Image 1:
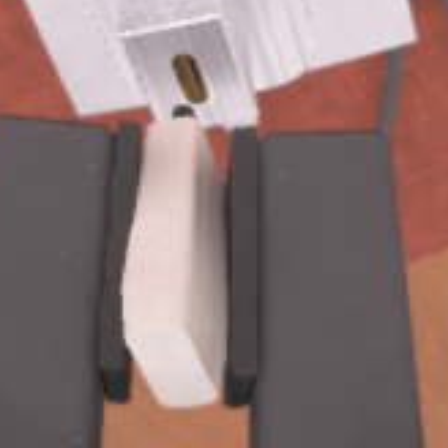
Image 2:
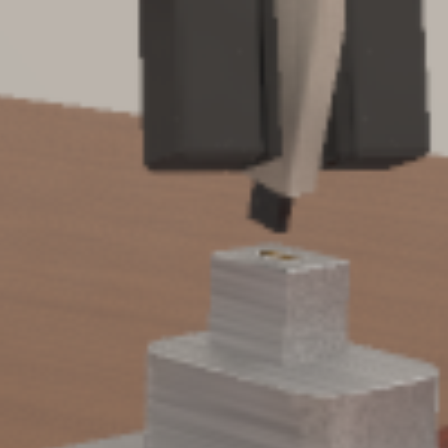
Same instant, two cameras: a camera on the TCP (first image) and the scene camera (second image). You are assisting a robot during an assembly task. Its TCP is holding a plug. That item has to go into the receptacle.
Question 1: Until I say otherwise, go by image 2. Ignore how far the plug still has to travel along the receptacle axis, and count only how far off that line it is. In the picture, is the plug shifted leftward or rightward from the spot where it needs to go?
It's shifted leftward.

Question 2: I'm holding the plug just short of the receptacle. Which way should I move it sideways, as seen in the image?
Right.

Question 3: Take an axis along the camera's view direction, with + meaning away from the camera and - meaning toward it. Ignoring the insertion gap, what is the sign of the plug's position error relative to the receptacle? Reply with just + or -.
+

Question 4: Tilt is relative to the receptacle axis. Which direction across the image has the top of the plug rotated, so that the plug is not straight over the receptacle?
Right

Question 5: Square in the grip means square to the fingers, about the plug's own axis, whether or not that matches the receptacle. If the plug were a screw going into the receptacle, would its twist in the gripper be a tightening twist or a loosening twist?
It would be a loosening twist of 19 degrees.

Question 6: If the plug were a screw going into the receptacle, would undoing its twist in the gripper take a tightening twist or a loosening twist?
It would take a tightening twist of 19 degrees.

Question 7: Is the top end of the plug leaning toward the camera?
Yes

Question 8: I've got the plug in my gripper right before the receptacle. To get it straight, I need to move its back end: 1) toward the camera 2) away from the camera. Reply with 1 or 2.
2

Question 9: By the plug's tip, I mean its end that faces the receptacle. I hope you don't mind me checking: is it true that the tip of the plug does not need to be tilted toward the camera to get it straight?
No
